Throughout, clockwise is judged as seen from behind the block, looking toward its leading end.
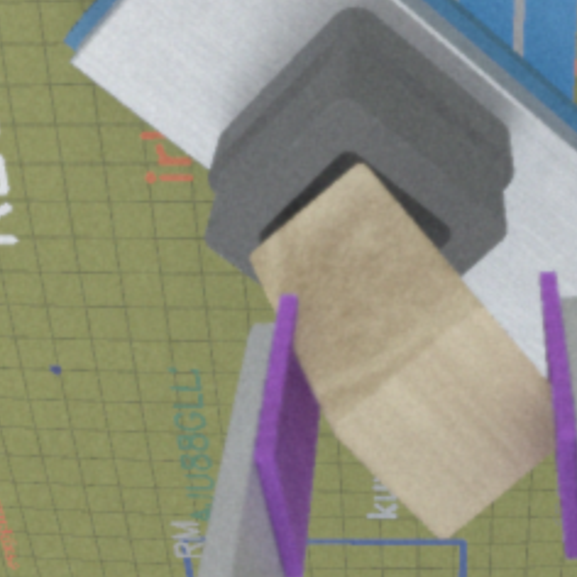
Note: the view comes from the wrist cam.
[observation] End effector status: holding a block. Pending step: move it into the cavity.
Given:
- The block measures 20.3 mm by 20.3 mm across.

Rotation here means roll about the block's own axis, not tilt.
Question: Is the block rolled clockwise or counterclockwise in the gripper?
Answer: counterclockwise
